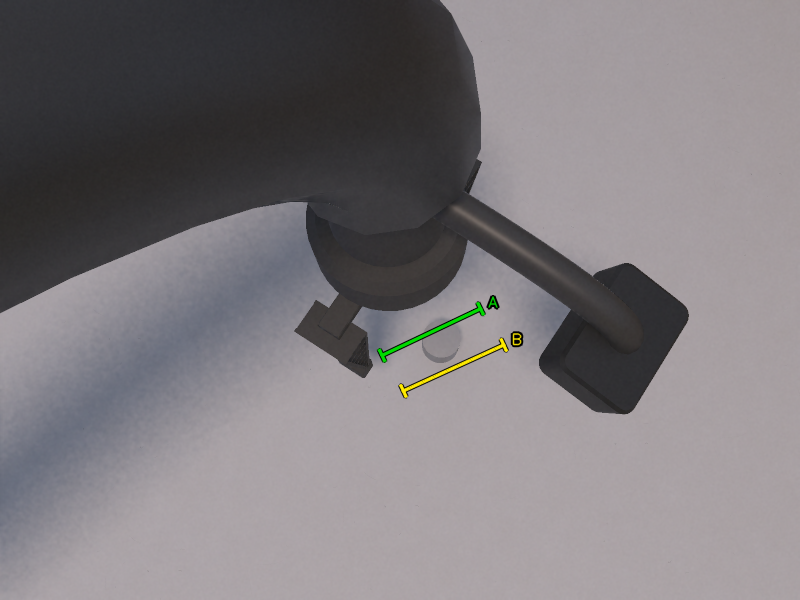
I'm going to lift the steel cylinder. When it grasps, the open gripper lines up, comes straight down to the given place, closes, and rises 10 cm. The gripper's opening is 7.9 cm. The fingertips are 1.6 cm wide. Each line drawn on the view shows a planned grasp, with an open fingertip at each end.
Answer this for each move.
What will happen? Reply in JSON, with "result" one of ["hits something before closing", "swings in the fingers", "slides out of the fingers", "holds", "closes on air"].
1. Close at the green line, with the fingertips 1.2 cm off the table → {"result": "holds"}
